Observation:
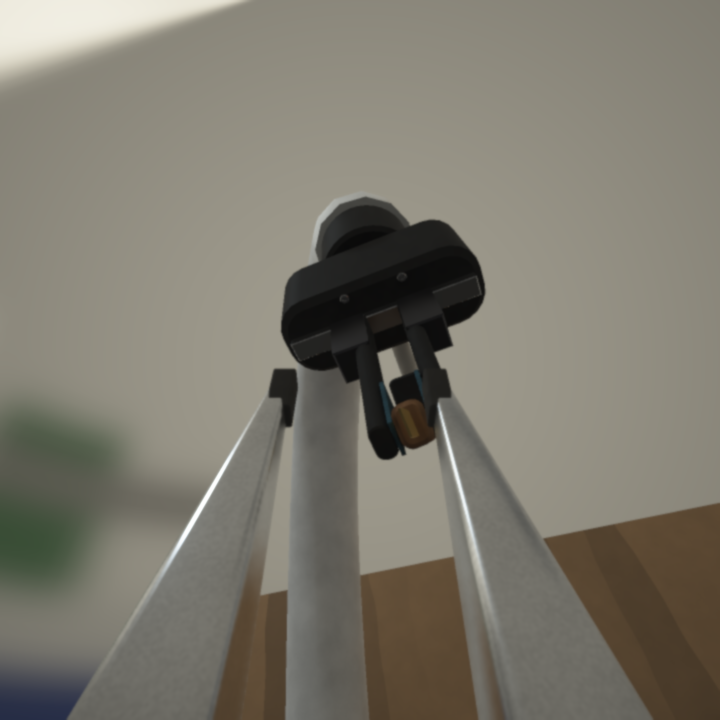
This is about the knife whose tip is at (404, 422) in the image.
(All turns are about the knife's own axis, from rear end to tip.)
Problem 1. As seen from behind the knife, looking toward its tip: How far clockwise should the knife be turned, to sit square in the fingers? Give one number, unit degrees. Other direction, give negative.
-4.1
